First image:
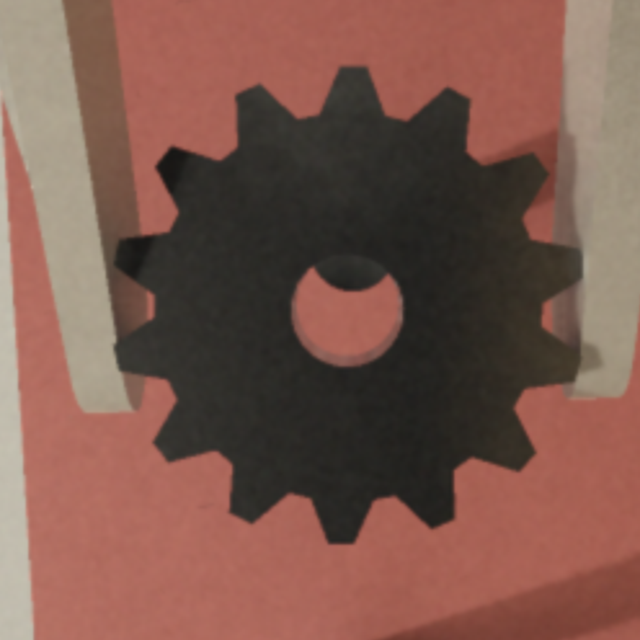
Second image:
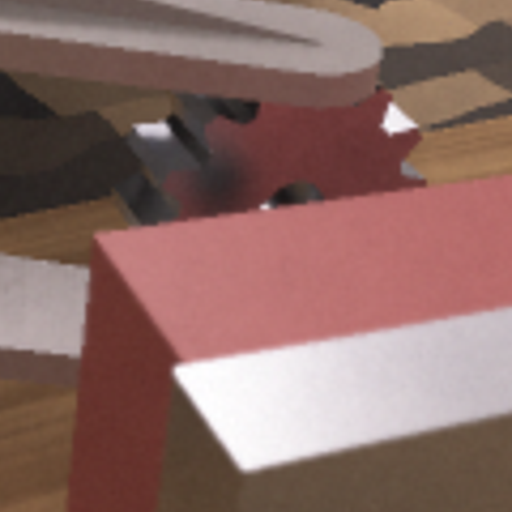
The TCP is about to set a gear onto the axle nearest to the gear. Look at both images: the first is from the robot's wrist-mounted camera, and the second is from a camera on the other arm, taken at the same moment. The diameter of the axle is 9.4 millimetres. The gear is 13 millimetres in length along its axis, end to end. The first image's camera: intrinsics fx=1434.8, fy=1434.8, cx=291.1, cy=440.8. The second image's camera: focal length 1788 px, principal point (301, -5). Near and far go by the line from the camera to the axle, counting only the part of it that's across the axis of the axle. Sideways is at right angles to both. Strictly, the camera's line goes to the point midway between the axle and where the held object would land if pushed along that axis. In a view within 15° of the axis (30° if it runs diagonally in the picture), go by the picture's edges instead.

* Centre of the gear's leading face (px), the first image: (347, 304)
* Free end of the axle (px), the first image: (352, 248)
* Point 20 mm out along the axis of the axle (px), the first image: (352, 248)
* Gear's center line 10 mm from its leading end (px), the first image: (347, 309)
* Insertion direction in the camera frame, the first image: [0.04, -0.14, 0.99]
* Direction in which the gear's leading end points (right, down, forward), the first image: [0.04, -0.14, 0.99]
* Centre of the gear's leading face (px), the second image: (292, 213)
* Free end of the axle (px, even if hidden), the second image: (293, 266)
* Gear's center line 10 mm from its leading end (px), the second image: (261, 179)
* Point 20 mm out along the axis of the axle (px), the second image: (230, 192)
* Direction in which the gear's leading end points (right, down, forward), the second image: [0.45, 0.40, -0.80]
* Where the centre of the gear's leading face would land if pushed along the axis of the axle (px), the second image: (330, 256)
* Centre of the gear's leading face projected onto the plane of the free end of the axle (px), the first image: (347, 300)
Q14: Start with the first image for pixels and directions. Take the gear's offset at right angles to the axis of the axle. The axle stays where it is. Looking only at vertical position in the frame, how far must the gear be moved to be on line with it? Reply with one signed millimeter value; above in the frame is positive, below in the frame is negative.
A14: +6 mm
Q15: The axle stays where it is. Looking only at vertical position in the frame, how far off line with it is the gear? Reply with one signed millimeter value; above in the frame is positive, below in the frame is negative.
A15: -6 mm
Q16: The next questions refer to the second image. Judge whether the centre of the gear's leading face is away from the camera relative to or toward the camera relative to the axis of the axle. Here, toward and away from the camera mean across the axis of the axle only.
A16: Away
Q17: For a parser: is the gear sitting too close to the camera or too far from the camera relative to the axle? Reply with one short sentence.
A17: It is too far from the camera.
